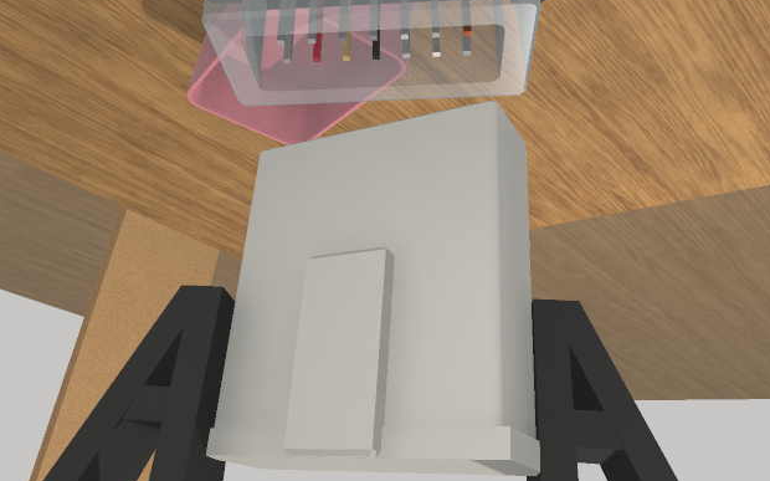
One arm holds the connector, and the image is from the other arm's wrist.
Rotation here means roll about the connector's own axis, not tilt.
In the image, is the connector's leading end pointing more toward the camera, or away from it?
away
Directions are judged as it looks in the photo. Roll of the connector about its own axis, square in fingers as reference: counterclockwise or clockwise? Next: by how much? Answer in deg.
counterclockwise, 23°
